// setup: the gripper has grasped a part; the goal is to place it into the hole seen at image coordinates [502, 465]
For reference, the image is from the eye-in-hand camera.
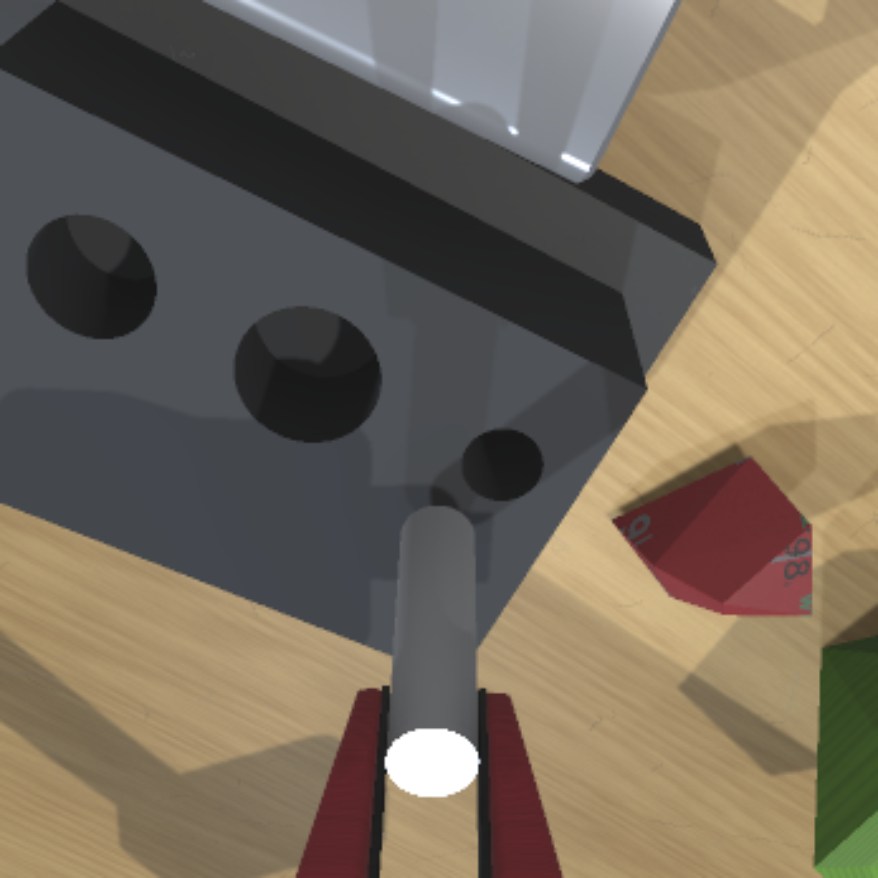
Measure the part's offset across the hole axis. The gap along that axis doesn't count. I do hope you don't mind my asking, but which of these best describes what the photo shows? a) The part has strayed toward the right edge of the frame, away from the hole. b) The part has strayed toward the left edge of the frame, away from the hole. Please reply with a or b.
b
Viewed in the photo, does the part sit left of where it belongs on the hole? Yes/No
Yes
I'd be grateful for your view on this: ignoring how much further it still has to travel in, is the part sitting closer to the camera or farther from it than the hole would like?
farther
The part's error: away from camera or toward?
Away from the camera.
